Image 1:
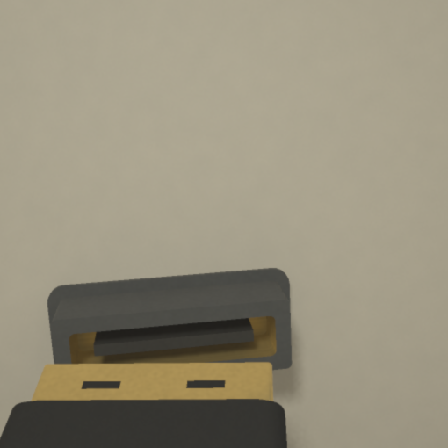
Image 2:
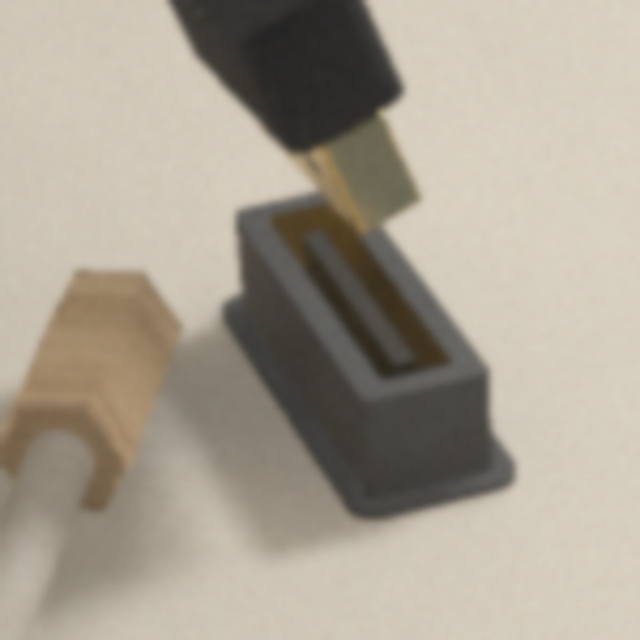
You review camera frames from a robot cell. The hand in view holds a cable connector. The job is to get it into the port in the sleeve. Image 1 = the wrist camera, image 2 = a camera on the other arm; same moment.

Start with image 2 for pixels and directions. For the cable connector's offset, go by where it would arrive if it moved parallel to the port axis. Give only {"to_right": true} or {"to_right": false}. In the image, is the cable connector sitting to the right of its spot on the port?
{"to_right": false}
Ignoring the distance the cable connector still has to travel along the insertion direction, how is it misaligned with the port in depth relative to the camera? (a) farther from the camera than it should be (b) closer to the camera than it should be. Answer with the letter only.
a
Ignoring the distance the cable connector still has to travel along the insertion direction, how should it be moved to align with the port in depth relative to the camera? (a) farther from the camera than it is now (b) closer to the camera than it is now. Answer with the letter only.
b
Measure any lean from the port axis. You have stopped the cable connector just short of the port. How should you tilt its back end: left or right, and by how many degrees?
Right, 20°
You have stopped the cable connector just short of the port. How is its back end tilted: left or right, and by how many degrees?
Left, 20°
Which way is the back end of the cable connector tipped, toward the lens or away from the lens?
Away from the lens
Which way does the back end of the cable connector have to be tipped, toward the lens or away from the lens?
Toward the lens
